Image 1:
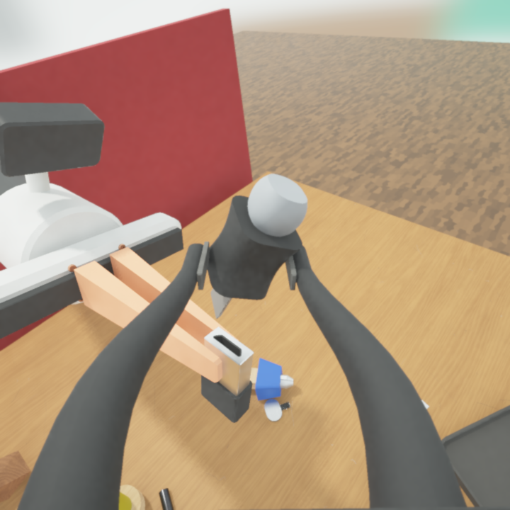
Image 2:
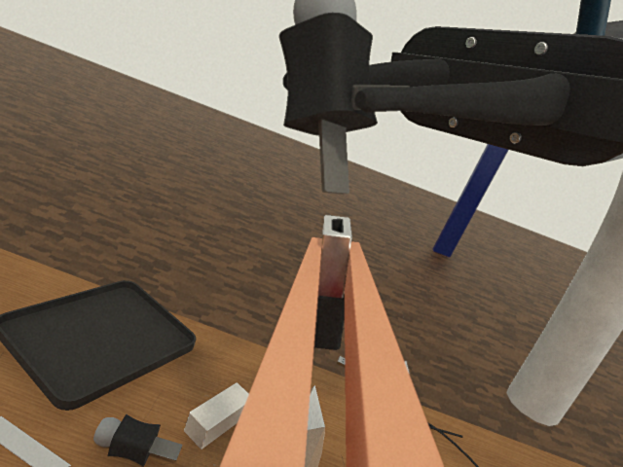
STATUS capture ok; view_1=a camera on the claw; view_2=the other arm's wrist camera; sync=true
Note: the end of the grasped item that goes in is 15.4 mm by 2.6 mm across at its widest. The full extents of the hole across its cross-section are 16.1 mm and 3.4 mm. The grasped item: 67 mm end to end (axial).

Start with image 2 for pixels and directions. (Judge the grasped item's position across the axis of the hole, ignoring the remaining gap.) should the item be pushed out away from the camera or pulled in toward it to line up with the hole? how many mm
pushed out away from the camera, 12 mm
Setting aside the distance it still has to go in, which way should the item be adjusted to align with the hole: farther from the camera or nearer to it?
Farther
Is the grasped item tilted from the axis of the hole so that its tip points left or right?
Right
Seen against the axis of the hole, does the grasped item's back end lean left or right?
Left
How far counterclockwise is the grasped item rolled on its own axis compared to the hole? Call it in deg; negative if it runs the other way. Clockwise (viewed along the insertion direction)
-32
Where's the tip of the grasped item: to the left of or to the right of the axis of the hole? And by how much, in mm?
Left, 2 mm
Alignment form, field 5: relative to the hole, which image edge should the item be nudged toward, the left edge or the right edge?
Right edge
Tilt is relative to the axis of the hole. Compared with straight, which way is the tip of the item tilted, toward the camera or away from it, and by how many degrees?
Toward the camera, 19°
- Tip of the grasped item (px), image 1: (215, 305)
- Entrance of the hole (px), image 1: (228, 344)
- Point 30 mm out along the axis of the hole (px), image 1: (231, 295)
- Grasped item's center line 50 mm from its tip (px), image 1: (264, 225)
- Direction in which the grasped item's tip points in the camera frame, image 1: [-0.44, 0.69, 0.57]
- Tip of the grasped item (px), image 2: (334, 192)
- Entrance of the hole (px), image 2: (337, 225)
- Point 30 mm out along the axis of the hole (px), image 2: (347, 143)
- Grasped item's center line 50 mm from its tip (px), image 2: (326, 43)
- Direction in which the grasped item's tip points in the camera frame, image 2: [0.05, 1.00, 0.00]
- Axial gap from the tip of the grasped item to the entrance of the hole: 15 mm
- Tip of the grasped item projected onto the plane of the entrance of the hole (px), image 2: (329, 234)
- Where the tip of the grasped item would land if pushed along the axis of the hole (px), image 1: (215, 328)
